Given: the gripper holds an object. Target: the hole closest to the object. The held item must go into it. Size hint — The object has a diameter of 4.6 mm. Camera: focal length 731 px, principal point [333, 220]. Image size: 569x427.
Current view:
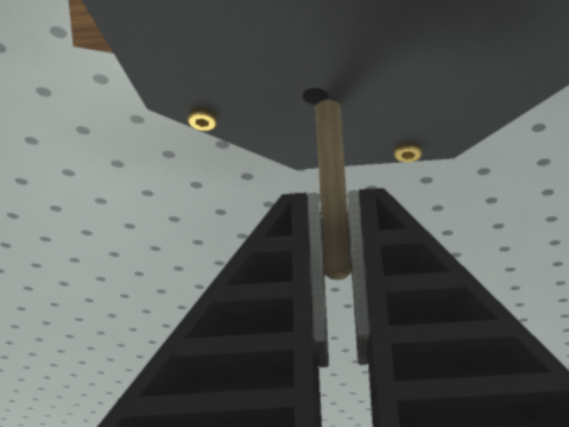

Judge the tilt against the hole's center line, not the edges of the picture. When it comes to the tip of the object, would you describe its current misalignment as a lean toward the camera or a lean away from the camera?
Toward

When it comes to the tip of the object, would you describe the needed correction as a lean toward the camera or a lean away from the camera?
Away

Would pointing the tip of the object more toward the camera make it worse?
Yes

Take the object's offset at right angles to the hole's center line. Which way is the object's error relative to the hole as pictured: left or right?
Right

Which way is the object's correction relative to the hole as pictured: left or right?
Left

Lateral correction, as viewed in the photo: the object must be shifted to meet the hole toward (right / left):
Left

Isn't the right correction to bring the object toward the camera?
Yes

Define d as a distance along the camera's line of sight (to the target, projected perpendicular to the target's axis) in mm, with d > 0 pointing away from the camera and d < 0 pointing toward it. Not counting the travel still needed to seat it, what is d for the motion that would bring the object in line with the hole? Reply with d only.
-1.7

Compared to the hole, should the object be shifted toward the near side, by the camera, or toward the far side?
Toward the near side, 1.7 mm.

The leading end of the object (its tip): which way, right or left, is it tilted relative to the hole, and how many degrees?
Left, 4°
